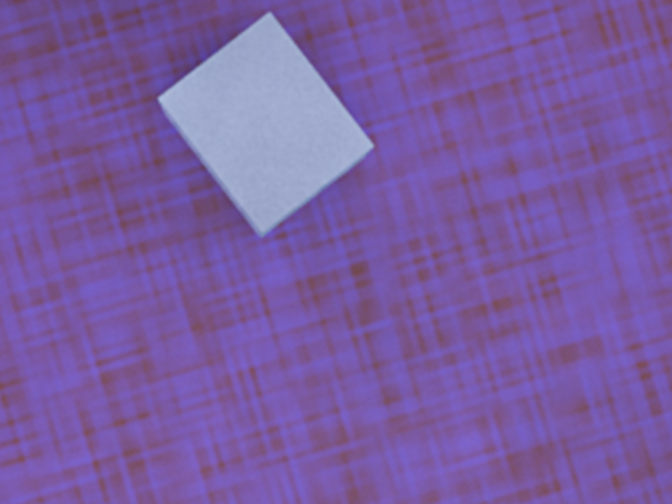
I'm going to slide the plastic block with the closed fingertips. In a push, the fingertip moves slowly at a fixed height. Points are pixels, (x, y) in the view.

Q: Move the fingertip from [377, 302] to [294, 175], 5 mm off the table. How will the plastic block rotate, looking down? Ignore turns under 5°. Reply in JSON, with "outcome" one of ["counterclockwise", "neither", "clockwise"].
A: {"outcome": "neither"}
